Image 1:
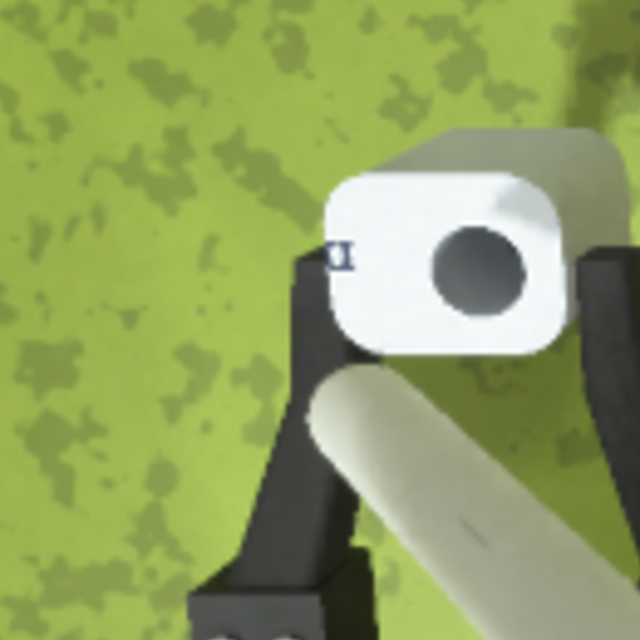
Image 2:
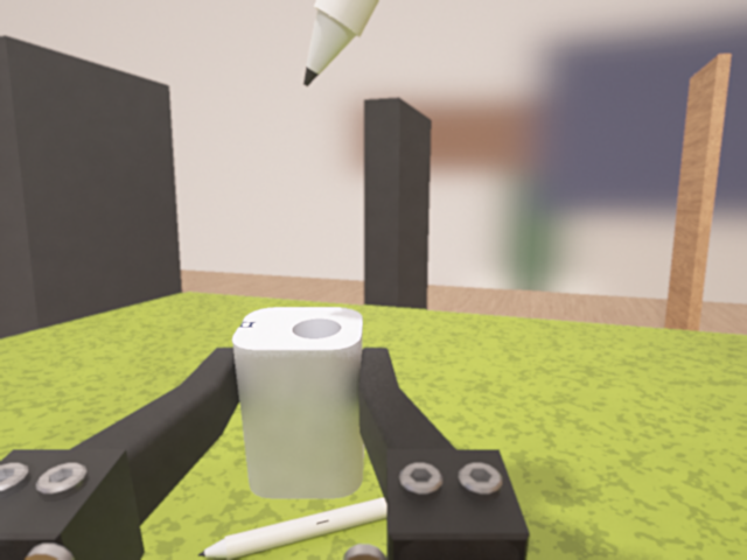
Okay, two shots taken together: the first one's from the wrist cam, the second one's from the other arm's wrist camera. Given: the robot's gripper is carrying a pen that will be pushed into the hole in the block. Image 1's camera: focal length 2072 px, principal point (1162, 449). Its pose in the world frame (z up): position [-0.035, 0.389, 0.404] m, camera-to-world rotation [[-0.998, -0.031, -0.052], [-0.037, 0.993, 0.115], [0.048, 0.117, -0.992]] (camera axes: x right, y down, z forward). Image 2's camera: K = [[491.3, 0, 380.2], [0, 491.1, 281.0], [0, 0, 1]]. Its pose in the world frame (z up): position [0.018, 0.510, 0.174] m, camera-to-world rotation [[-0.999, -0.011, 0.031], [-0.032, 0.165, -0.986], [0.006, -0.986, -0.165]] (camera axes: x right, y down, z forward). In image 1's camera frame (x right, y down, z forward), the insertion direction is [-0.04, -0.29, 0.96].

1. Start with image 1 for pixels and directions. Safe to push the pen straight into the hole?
Not yet. Tilt the pen's back end 31 deg left, pivoting on its leading end. Then guide it straight in.
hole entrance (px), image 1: (478, 272)
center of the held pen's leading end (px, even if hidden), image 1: (332, 382)
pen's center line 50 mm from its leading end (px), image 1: (477, 530)
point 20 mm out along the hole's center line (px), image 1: (430, 309)
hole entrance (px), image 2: (316, 328)
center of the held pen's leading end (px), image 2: (305, 85)
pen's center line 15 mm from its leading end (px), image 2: (342, 11)
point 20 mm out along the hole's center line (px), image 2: (312, 245)
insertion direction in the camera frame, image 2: [0.00, 0.94, 0.34]
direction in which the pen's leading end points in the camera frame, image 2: [-0.52, 0.80, 0.30]
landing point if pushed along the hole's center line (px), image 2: (316, 328)
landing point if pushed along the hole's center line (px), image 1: (478, 271)
